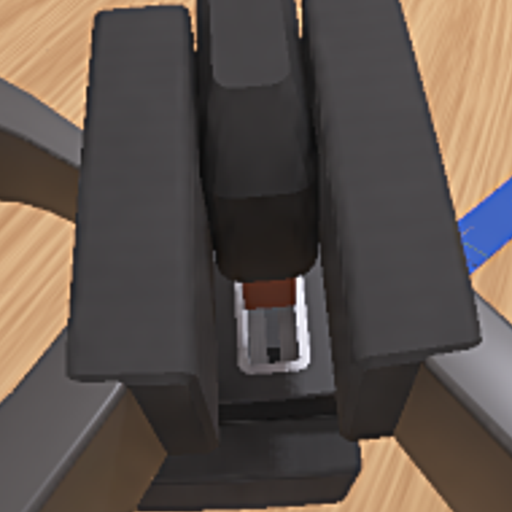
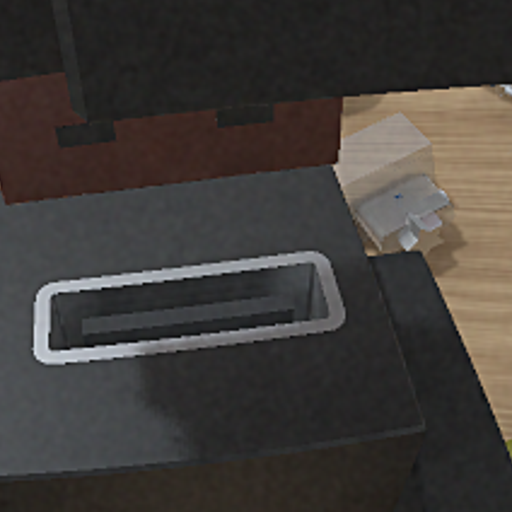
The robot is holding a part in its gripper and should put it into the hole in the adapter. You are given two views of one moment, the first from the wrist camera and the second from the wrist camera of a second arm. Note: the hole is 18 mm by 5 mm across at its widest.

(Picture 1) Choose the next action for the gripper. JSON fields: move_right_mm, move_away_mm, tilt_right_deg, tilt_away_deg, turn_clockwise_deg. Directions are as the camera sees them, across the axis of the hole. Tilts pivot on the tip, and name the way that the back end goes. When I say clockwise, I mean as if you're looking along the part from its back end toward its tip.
{"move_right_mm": 0.0, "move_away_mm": -0.1, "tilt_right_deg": 0, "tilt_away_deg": 0, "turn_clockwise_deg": 0}
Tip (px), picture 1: [264, 223]
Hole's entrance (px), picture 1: [268, 283]
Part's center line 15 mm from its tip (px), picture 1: [255, 123]
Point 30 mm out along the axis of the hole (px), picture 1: [254, 101]
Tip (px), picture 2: [169, 160]
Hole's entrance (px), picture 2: [186, 306]
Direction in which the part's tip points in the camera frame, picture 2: [0.15, 0.73, 0.67]
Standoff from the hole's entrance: 12.1 mm
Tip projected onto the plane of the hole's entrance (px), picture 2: [185, 307]
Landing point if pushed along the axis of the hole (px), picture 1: [268, 282]
